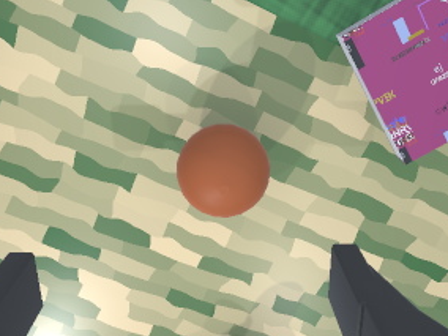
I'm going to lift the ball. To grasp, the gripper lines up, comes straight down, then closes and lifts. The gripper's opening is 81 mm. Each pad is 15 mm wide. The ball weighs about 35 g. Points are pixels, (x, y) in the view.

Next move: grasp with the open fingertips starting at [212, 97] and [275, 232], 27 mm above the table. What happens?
It's held firmly, and lifts cleanly.
